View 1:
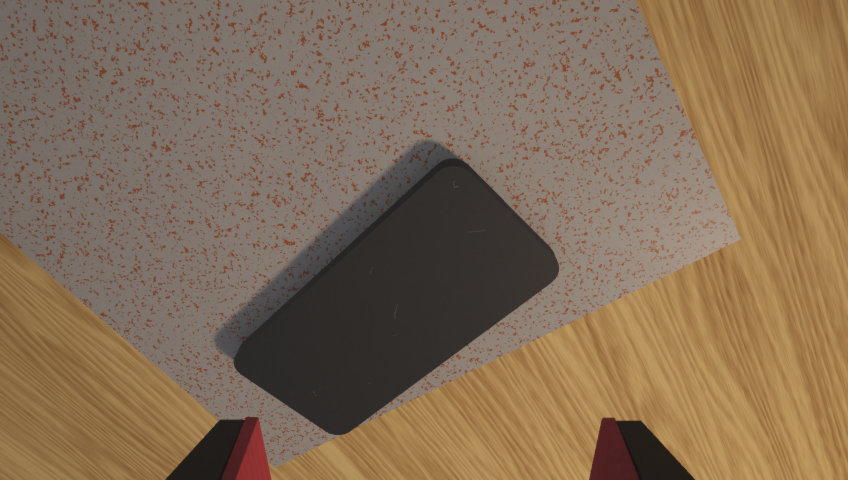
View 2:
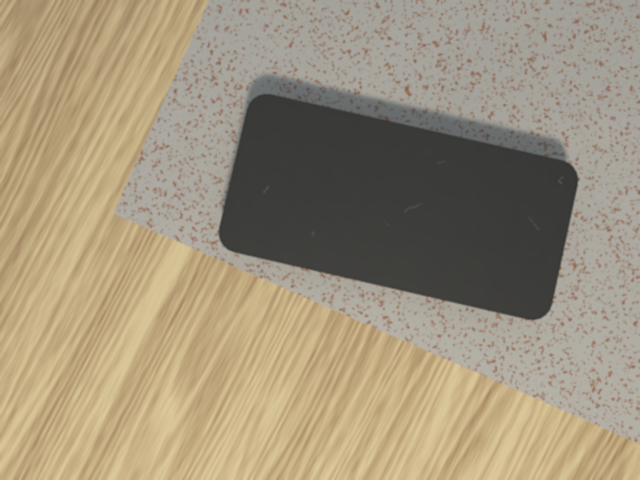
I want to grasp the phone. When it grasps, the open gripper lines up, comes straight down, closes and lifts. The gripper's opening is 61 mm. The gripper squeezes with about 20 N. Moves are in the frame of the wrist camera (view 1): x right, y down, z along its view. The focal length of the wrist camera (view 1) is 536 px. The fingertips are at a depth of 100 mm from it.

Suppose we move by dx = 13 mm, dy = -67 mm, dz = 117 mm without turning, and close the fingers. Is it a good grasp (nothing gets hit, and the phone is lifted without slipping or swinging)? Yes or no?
No
